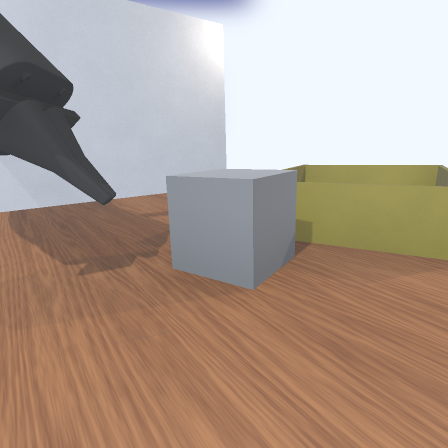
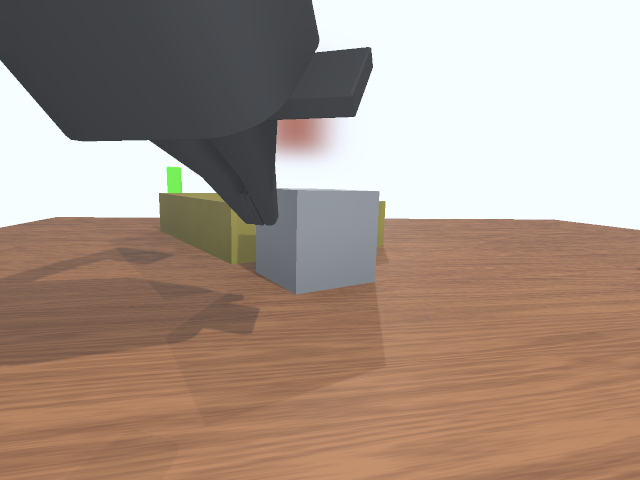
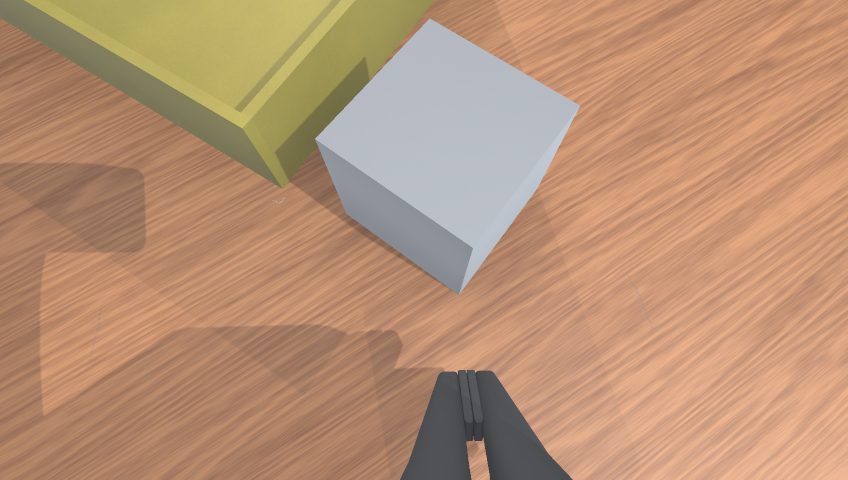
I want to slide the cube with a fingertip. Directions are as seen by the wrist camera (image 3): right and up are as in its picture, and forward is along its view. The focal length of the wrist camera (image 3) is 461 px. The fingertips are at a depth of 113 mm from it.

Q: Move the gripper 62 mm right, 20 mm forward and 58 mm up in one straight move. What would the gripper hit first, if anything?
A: Nothing

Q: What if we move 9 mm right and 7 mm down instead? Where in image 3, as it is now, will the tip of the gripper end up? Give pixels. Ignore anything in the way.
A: [502, 408]

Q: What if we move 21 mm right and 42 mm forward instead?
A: [516, 341]

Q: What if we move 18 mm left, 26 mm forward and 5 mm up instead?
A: [399, 335]
